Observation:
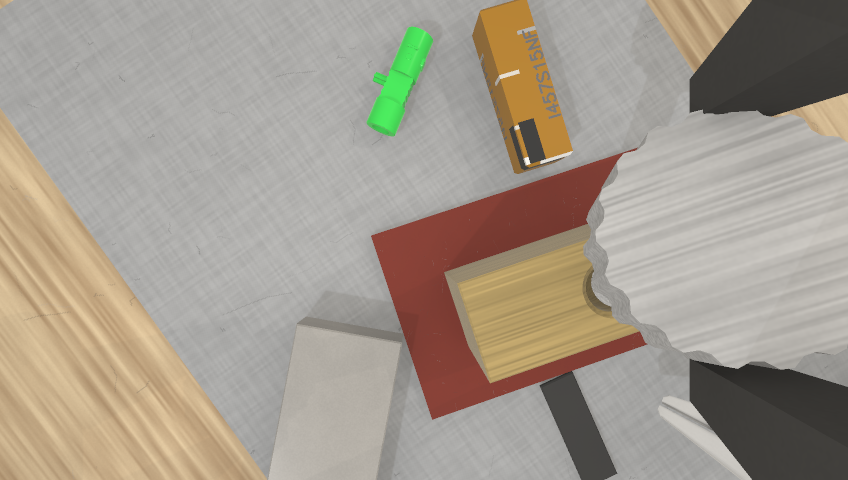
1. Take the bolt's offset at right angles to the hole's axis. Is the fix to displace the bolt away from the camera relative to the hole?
Yes
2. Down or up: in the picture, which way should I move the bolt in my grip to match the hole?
down
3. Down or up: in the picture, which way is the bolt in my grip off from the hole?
up
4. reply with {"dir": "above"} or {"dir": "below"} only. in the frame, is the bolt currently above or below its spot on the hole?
{"dir": "above"}
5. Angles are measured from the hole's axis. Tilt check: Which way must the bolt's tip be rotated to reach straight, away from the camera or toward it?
The tip must be rotated 17° toward the camera.
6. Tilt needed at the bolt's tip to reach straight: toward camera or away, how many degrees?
Toward, 17°
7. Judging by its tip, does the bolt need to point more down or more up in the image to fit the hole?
up
